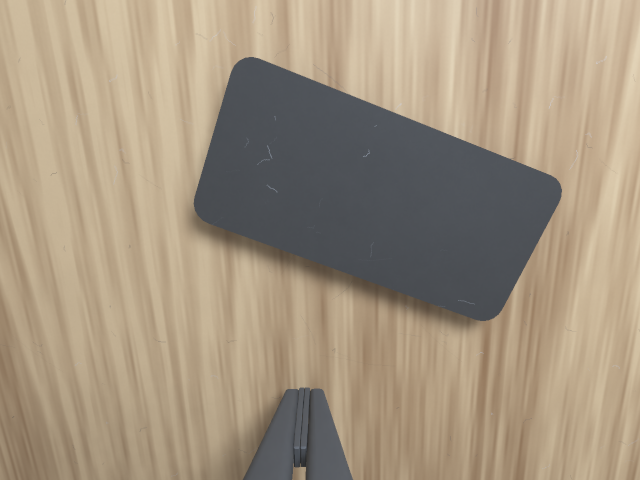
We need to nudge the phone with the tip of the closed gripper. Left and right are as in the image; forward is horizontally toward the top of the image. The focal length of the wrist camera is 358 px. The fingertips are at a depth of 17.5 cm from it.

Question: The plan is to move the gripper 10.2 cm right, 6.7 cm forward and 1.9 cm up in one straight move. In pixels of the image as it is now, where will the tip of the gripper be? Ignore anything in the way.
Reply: [561, 278]

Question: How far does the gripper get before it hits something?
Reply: All the way

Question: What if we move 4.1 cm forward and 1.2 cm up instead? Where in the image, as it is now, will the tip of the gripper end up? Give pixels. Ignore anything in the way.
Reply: [302, 330]
